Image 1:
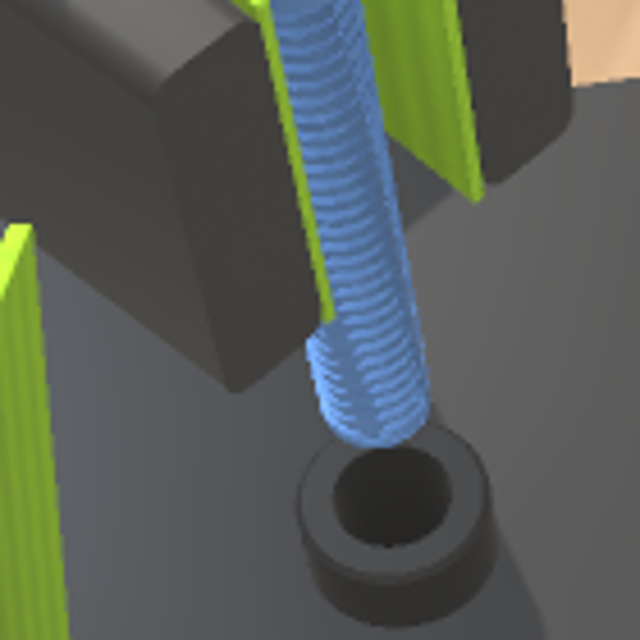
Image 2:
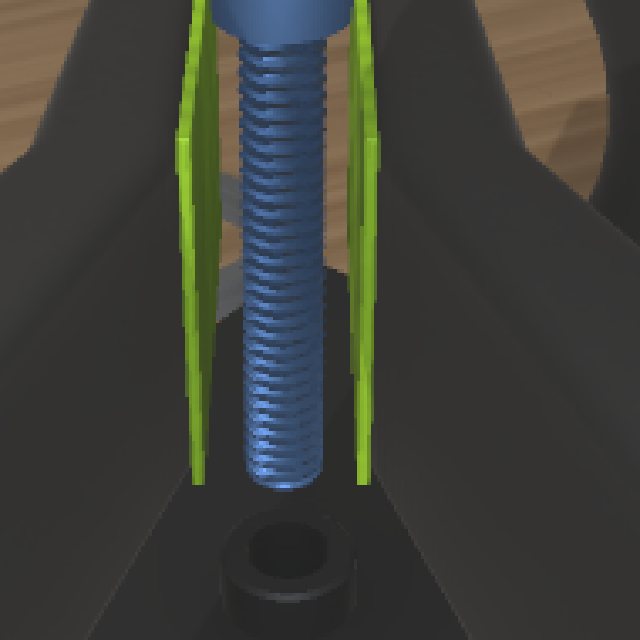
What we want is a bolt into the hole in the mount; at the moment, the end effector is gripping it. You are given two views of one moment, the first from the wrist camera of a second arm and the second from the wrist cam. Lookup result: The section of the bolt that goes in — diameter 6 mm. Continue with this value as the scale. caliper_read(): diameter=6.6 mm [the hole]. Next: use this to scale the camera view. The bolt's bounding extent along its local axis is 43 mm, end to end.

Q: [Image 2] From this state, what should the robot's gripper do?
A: It's lined up and straight, so slide it straight in.
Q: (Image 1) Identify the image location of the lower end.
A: [377, 404]
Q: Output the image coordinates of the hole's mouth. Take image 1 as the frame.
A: [392, 496]
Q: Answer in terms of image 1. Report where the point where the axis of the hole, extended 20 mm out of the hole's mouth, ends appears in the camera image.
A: [349, 286]
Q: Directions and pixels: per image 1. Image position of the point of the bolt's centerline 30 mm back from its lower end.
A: [304, 49]
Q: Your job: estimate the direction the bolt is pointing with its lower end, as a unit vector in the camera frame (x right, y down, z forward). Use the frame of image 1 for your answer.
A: [0.04, 0.51, 0.86]
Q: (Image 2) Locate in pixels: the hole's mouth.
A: [288, 549]
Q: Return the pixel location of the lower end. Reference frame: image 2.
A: [284, 467]
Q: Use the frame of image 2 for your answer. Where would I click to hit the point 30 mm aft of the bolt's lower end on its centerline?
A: [282, 122]
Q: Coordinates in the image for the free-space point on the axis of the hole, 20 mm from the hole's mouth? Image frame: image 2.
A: [286, 348]
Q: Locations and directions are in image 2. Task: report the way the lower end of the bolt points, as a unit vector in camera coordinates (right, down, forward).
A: [0.00, 0.89, 0.46]
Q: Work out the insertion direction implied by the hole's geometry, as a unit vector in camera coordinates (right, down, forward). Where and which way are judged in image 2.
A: [0.00, 0.88, 0.47]
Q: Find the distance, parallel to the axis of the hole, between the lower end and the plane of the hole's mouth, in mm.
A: 8.8 mm
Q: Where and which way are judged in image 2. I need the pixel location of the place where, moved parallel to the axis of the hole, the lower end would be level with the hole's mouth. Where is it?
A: [284, 550]
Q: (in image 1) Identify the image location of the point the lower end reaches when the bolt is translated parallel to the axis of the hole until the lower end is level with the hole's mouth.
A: [394, 491]
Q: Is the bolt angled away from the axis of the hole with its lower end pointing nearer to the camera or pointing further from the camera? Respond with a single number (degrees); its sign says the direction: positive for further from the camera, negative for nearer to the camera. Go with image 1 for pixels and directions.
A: 0
